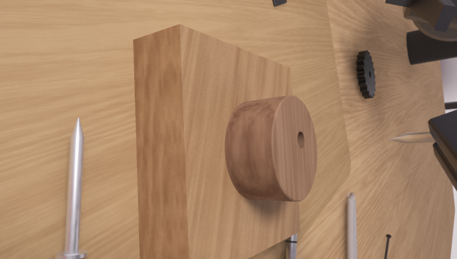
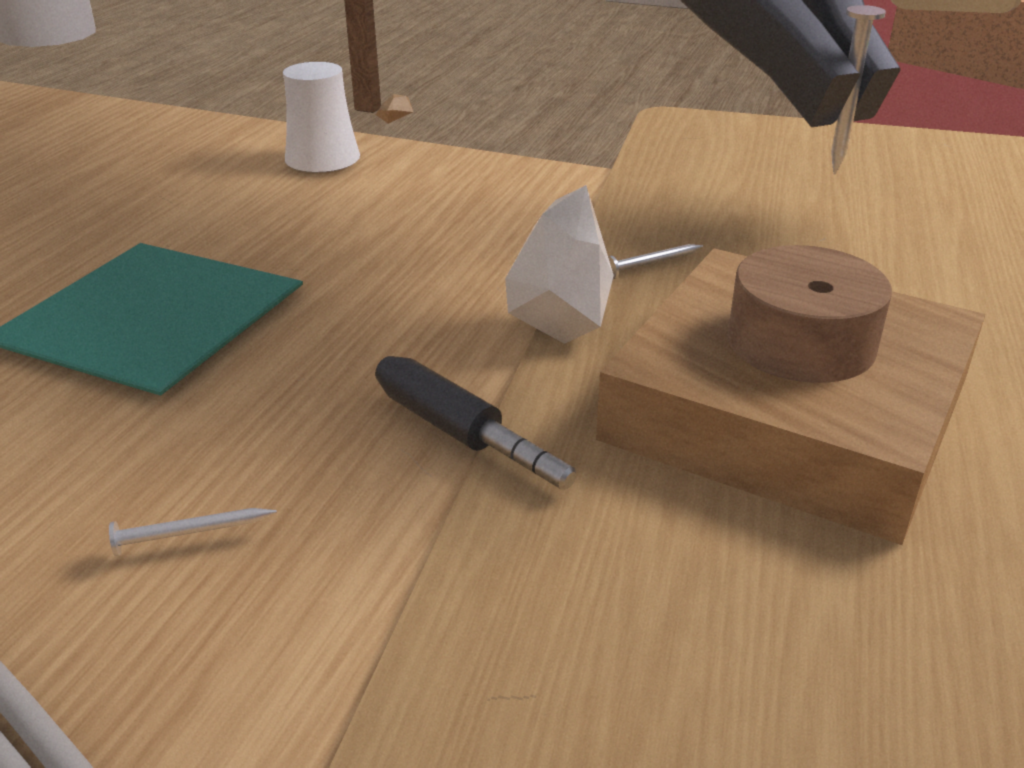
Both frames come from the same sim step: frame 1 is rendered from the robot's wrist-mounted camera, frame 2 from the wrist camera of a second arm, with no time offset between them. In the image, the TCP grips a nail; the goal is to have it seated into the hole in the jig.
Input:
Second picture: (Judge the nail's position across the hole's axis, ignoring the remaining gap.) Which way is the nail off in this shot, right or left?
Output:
It's off to the left.
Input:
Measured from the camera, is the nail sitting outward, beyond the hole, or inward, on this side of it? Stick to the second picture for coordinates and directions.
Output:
Inward
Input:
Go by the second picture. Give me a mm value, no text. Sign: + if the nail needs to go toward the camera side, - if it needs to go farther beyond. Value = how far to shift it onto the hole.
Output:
-1
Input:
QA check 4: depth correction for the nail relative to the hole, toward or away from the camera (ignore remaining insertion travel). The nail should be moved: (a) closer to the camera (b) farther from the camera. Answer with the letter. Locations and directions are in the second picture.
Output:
b
